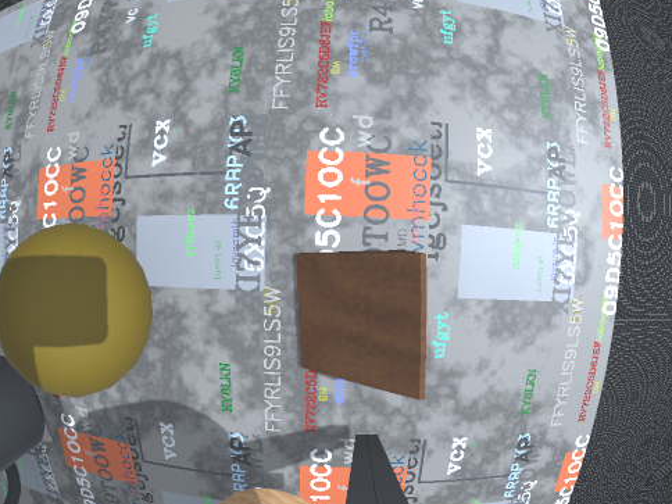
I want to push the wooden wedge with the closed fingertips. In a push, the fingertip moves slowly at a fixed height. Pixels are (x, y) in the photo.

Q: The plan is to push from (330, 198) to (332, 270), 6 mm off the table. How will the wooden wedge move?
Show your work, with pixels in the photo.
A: In the photo, it goes mostly down.
The center of mass is at (370, 315). Projected to the push's height, it's at (368, 310).
The push's line passes left of the center of mass.
Pushing down, left of the center of mass, turns it counterclockwise.
Answer: It slides, and turns counterclockwise by about 10° (seen from above).
